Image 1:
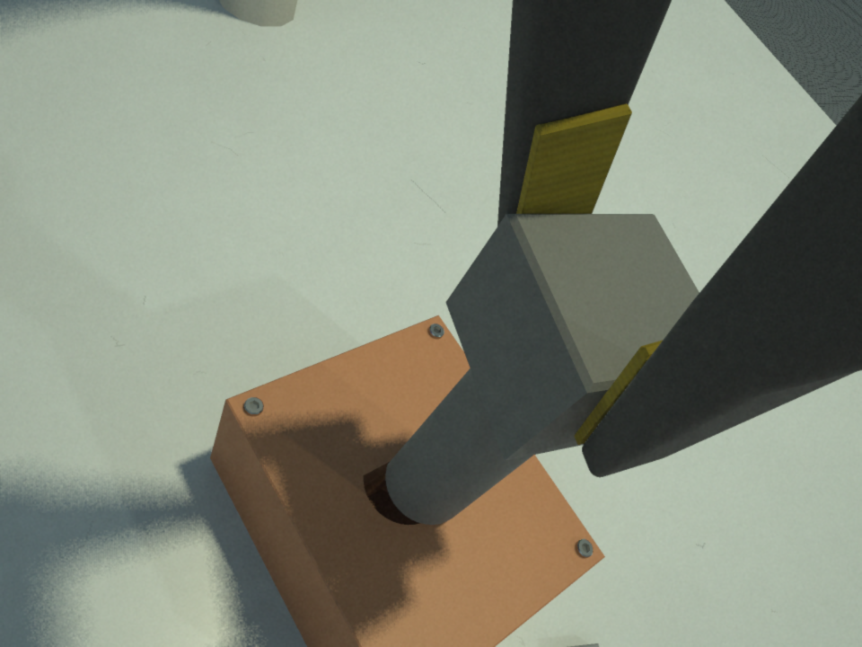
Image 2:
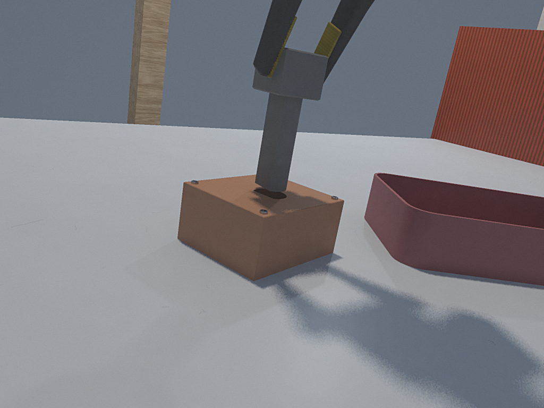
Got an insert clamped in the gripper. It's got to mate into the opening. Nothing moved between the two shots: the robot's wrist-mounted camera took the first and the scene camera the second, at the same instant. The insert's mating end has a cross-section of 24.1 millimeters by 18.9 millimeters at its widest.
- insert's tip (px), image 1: (427, 481)
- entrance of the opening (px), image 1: (405, 481)
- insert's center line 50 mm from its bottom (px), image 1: (507, 403)
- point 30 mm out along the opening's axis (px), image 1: (444, 438)
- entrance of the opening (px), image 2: (269, 193)
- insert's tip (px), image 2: (269, 186)
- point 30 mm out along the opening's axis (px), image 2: (276, 152)
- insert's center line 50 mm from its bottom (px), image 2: (281, 117)
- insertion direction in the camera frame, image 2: [-0.16, 0.94, 0.29]
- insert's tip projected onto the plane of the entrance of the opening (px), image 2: (269, 191)
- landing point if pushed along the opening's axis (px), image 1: (422, 485)
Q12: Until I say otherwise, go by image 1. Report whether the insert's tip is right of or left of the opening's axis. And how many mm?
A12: right, 5 mm
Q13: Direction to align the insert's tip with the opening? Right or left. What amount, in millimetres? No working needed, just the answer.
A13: left, 5 mm
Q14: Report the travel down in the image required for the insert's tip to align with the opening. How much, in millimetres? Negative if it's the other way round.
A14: -1
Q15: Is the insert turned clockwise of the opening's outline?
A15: Yes.
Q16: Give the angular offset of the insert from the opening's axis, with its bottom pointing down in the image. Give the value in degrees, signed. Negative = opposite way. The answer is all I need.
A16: -0.4
